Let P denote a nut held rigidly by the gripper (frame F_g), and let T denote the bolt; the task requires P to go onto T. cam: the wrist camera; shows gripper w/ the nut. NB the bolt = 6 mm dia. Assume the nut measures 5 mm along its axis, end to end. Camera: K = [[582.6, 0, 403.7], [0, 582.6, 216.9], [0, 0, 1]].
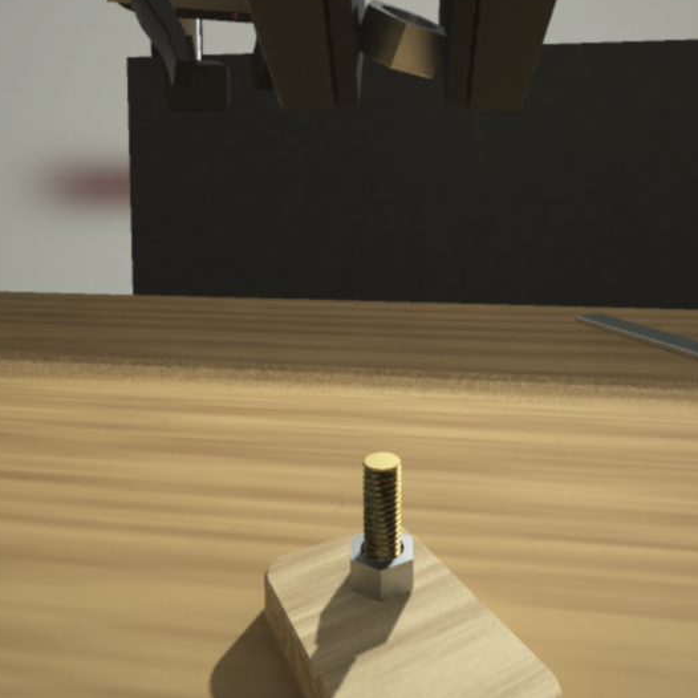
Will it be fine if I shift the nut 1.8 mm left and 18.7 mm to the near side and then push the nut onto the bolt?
Not yet. That move goes the wrong way. Swing the nut's upper end 20 deg left and 25 deg to the far side, pivoting on its lower end. Shift the nut 1.8 mm left and 18.7 mm to the far side. Then guide it straight on.
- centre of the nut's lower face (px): (394, 59)
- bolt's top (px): (381, 460)
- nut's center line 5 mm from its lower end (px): (409, 18)
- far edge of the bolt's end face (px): (382, 451)
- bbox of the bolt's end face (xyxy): [363, 452, 400, 469]
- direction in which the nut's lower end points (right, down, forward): [-0.36, 0.83, 0.43]
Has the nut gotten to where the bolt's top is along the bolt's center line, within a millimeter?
no
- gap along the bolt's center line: 57.8 mm
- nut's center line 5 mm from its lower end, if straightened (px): (394, 16)
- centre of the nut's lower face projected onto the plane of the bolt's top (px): (394, 531)
